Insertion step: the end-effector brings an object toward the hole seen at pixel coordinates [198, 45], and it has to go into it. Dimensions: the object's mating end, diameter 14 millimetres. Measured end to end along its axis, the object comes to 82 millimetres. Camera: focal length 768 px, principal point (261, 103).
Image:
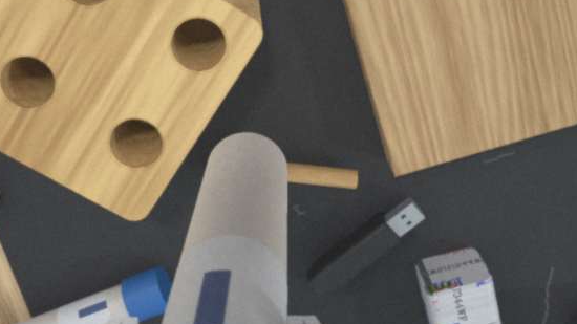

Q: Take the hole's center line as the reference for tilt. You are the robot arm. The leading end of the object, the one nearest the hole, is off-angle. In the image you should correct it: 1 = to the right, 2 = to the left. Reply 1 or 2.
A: 2
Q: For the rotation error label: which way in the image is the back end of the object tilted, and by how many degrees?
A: Left, 4°
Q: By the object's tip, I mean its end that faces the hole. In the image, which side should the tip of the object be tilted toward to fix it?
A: Left
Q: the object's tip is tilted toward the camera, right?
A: no
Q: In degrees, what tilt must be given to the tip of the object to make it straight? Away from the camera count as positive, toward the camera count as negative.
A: -2°
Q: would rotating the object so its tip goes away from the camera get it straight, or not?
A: no
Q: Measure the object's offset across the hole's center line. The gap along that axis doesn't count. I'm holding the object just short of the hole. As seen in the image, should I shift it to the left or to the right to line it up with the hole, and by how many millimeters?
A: To the left, 12.5 mm
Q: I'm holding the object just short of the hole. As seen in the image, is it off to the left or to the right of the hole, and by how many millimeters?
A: To the right, 12.5 mm
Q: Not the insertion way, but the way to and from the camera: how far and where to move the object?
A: 1.7 mm closer to the camera
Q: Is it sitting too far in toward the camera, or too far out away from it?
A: Too far out away from it
